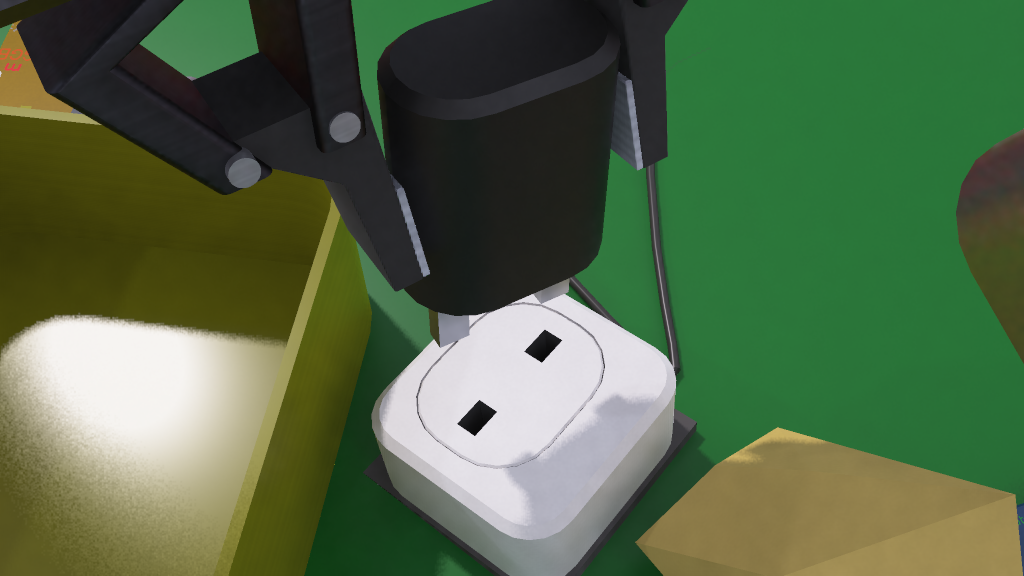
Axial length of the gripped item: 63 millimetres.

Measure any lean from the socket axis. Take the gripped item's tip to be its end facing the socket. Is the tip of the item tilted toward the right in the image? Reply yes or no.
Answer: no
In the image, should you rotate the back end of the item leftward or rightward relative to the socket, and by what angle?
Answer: Leftward, 5°
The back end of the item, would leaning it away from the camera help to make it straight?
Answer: No
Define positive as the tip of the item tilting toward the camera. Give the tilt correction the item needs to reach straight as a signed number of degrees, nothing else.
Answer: -4
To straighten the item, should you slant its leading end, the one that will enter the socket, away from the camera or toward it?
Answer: away
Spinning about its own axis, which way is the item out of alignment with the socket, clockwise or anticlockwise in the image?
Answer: It's out clockwise.
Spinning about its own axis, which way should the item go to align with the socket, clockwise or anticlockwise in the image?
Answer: It should go anticlockwise.
